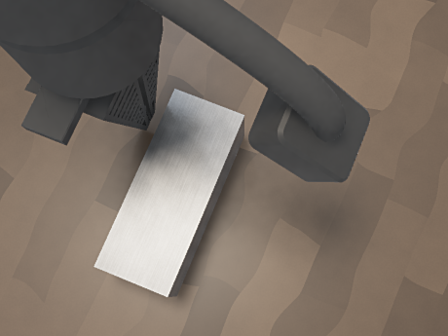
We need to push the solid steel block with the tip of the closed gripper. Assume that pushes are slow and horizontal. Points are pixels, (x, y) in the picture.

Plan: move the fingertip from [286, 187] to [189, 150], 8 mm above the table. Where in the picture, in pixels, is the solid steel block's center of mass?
[175, 195]

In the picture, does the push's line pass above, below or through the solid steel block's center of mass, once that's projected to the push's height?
Above it

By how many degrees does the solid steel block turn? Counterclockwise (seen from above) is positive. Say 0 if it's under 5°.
32
